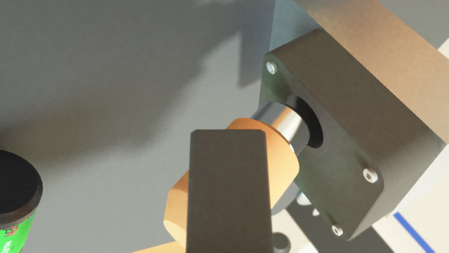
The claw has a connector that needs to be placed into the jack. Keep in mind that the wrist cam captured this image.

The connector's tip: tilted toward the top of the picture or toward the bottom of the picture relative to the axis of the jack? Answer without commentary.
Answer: Up

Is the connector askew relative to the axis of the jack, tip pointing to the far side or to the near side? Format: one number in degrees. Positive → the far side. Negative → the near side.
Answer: 9

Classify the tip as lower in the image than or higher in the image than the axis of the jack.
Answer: Higher

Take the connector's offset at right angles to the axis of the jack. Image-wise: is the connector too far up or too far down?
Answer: Too far up
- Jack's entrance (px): (303, 121)
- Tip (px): (288, 118)
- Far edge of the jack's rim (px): (292, 127)
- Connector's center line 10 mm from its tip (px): (270, 140)
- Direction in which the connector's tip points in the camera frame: [0.61, -0.66, 0.45]
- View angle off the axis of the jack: 64°
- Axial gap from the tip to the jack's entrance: 4 mm
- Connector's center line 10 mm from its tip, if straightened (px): (262, 133)
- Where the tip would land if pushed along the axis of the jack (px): (299, 112)
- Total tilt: 20°
